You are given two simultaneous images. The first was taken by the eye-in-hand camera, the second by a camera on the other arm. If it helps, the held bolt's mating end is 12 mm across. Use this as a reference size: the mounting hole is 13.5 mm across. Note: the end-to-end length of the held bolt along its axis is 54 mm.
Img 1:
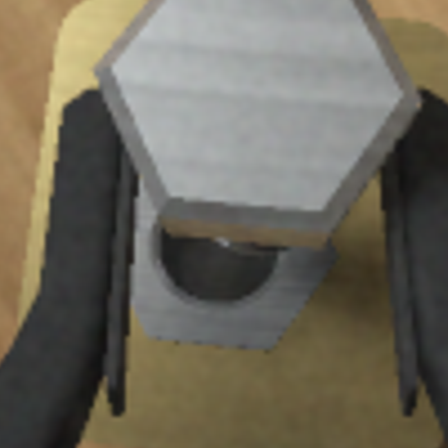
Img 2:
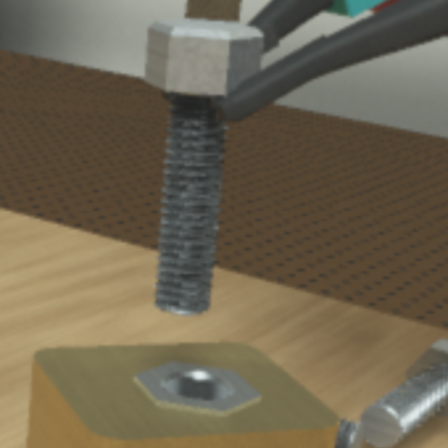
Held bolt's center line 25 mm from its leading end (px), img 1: (257, 161)
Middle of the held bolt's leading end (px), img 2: (181, 307)
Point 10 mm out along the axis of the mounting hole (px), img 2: (204, 340)
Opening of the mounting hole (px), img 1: (217, 246)
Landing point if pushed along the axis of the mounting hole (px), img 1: (261, 217)
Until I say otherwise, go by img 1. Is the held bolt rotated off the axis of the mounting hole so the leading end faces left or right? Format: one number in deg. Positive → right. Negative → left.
-1
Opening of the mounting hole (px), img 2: (197, 385)
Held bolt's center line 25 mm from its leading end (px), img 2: (192, 184)
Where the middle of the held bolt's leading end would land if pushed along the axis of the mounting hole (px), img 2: (172, 377)
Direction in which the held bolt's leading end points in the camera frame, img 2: [-0.05, 0.89, 0.46]
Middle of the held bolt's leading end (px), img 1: (258, 202)
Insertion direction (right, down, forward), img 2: [-0.10, 0.88, 0.46]
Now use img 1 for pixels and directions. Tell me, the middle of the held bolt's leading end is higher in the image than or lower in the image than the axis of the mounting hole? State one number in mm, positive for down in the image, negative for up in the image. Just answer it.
-4
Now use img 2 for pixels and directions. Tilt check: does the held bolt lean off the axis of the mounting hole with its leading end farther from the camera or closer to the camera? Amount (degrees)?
0°
